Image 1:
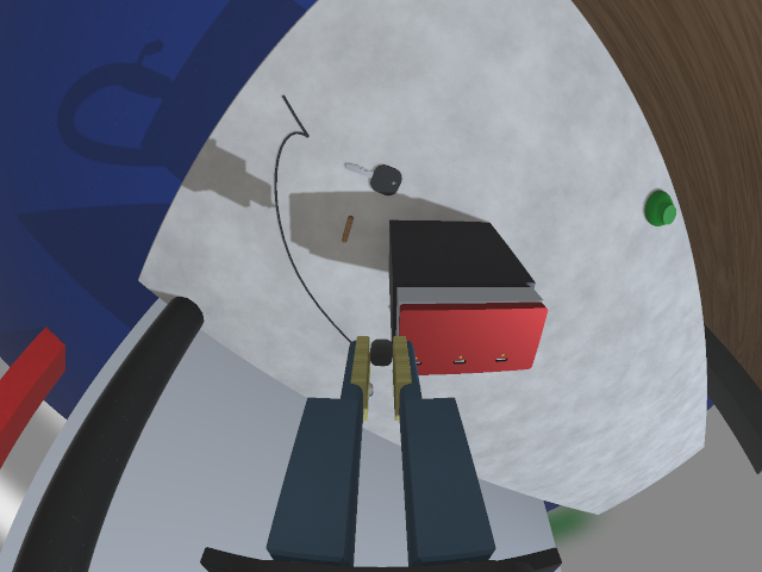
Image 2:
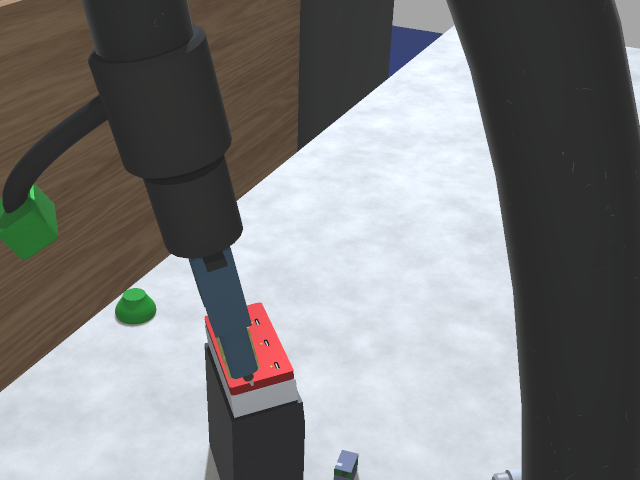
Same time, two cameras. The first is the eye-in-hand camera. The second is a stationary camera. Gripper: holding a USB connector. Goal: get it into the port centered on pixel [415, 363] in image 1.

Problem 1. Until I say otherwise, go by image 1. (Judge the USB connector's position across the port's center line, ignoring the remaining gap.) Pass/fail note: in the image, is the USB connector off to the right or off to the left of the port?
Off to the left

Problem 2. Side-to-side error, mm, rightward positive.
-19 mm

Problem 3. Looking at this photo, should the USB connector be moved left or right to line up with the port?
It should be moved right.

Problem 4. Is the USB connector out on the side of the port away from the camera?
No

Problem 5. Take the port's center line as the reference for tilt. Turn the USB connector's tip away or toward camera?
toward

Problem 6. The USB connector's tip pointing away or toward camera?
away
